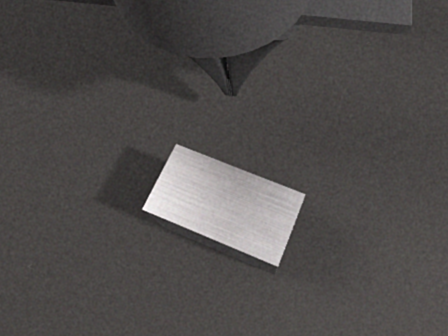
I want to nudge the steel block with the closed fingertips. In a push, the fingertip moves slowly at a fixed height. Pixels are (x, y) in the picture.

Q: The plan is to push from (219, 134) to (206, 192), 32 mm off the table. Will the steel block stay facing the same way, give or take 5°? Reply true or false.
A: false

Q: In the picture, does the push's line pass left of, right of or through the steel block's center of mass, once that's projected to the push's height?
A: Left of it

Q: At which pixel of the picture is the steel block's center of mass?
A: (228, 213)

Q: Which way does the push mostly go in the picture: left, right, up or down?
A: down
